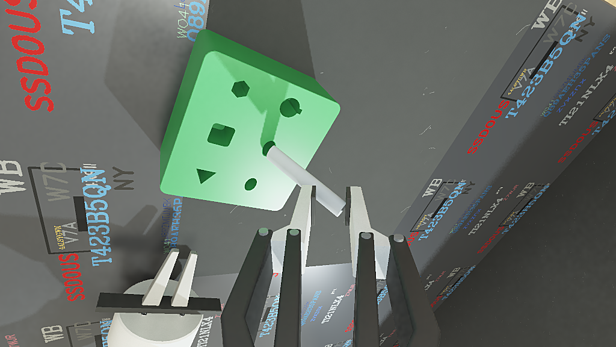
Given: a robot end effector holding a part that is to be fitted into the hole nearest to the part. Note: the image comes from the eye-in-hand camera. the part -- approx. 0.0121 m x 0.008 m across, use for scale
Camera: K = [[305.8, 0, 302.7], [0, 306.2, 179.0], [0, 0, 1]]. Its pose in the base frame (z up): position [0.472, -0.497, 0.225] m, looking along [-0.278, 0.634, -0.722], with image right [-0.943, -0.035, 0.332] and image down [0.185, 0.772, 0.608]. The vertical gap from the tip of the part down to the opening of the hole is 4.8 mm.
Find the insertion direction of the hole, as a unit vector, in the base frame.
[0.00, 0.00, -1.00]
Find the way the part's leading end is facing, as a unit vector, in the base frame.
[0.51, -0.26, -0.82]
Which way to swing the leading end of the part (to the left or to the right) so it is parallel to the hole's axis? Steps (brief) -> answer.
Leading end at (270, 152)
50 mm back along its center line: (325, 196)
If it were straight, that would be at (292, 199)
The difference has a component of 32.5 px to the right
At about 1.62 px/mm, that's 32.5 / 1.62 = 20.1 mm
Its rear end leans asin(20.1 / 50) = 24° that way, so its leading end points to the left
=> right
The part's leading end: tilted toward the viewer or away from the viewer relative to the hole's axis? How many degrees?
toward, 26°
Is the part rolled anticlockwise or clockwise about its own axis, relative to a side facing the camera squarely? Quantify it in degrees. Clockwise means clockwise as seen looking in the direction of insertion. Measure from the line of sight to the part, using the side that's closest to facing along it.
anticlockwise, 36°
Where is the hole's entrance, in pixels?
(268, 148)
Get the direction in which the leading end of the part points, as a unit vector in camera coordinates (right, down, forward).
[-0.74, -0.60, 0.29]
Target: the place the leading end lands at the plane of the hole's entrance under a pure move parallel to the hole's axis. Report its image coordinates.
(269, 148)
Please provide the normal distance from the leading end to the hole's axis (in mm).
0.2 mm
